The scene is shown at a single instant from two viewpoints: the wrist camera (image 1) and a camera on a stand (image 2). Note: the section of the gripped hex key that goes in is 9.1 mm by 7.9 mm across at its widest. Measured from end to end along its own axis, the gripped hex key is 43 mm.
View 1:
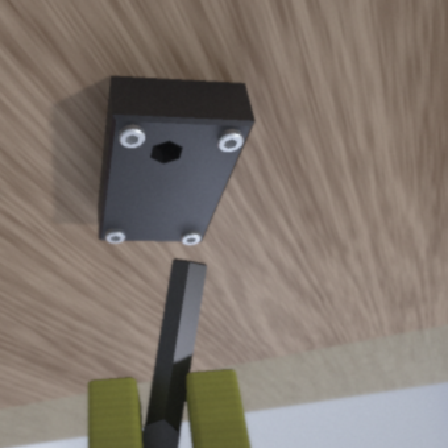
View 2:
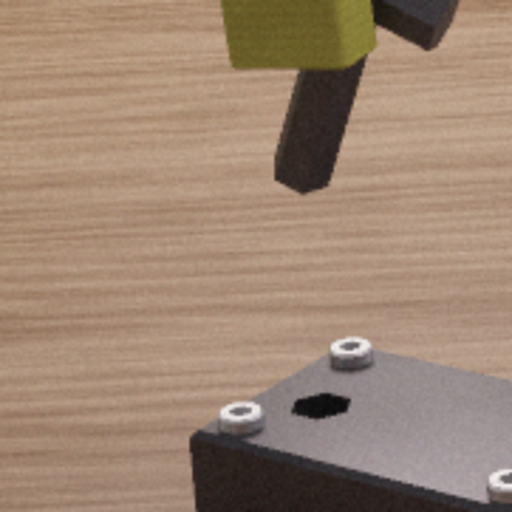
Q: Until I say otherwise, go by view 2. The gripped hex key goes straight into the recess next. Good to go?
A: No. Swing the gripped hex key's tail end 15 deg left and 26 deg farther from the camera, pivoting on its tip. Twist it 11 deg clockwise, as seen from its tail end. Shift the gripped hex key 3 mm closer to the camera. Then guide it straight in.
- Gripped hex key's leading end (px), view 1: (189, 261)
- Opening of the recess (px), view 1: (166, 152)
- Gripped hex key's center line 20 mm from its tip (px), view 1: (175, 348)
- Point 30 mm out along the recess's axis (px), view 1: (177, 247)
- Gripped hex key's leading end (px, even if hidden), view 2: (300, 174)
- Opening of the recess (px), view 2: (321, 406)
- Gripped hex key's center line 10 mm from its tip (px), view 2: (314, 126)
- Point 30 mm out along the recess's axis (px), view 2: (304, 213)
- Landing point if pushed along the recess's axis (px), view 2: (319, 398)
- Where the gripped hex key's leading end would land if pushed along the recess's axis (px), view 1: (175, 148)
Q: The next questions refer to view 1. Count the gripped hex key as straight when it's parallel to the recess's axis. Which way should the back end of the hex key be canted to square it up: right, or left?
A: It should be canted right.
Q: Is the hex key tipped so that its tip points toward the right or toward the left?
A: Its tip points toward the right.
